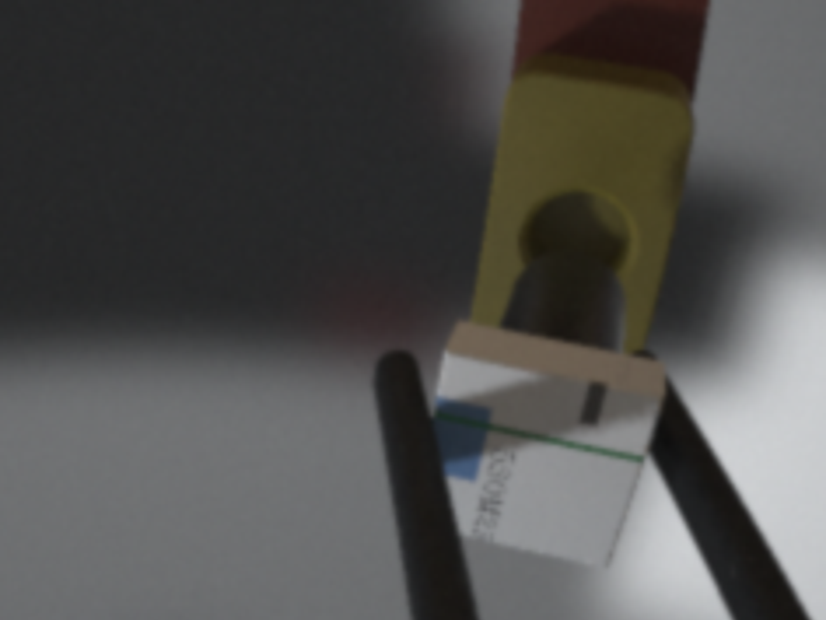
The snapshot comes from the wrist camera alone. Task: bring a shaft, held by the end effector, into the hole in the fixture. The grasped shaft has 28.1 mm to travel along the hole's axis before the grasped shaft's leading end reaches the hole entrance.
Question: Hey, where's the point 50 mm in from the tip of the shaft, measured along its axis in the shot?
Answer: (541, 425)
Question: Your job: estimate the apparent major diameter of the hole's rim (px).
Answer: 104 px
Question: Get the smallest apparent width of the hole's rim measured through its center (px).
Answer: 97 px
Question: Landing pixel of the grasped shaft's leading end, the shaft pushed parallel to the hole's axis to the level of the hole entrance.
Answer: (577, 248)
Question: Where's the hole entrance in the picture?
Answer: (578, 244)
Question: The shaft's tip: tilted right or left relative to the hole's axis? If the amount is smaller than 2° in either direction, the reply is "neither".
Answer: neither
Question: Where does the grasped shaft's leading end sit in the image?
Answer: (568, 302)
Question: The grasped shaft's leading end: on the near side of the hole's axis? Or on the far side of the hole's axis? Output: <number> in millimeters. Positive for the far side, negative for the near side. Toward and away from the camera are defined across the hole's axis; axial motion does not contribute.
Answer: 1.1
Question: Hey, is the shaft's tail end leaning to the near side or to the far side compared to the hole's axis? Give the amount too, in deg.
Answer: near side, 3°
